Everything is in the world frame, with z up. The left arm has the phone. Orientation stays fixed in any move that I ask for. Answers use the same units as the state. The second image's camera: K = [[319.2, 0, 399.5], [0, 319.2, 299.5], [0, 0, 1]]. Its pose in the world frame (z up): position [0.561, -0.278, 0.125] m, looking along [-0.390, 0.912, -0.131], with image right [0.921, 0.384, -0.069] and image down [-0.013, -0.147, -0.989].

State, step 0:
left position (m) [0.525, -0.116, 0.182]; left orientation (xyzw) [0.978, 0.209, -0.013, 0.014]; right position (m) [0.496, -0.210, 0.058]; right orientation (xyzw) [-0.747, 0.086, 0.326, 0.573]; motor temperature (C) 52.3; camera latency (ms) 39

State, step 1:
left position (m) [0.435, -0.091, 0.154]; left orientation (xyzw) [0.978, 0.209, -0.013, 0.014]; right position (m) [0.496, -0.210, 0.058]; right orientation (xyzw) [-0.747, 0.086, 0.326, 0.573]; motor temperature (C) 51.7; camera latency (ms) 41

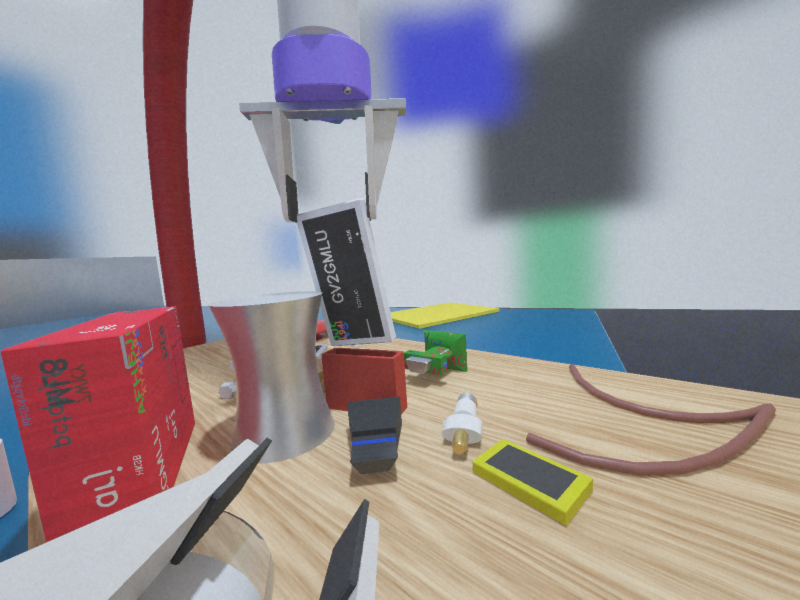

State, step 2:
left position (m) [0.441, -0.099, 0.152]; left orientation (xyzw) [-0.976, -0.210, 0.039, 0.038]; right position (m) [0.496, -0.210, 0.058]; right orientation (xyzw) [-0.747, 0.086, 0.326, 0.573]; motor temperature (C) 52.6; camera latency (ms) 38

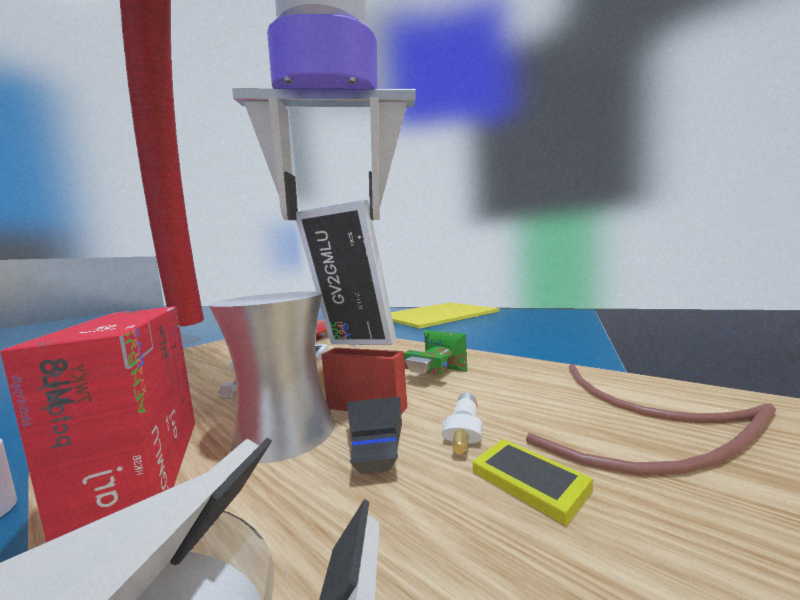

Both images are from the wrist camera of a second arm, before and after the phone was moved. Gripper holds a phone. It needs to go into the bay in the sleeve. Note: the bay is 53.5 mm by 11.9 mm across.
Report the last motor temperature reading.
52.6 C

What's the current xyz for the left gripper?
[0.441, -0.099, 0.152]
